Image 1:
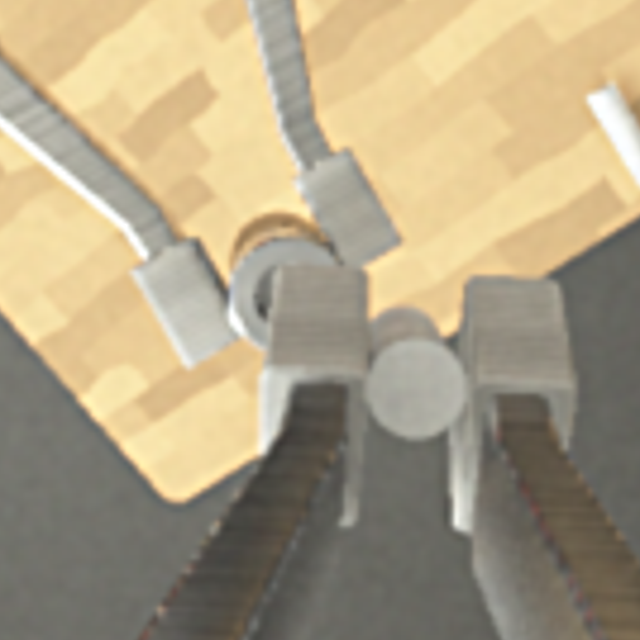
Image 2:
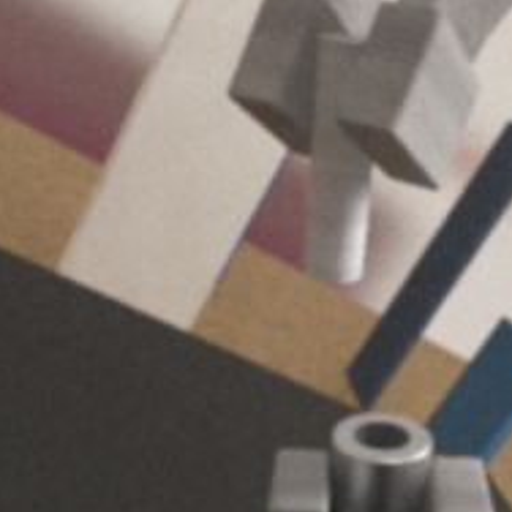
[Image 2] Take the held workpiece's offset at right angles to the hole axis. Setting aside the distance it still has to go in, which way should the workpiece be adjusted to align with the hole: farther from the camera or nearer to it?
Nearer
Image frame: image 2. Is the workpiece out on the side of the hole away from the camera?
Yes
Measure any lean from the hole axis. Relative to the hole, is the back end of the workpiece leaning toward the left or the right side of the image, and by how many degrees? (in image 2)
Toward the right side, 2.8 degrees
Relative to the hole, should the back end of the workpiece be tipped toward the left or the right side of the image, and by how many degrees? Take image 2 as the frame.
Toward the left side, 2.8 degrees
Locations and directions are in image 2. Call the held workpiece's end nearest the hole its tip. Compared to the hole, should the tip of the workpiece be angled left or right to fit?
Right.
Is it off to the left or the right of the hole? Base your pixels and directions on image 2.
left
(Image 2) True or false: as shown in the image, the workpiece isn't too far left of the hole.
False
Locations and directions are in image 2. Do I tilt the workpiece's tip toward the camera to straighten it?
Yes.
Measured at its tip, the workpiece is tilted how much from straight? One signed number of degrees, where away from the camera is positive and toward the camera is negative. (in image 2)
+5.6°
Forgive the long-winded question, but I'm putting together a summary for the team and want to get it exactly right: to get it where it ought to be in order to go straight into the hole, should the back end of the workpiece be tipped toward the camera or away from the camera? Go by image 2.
Away
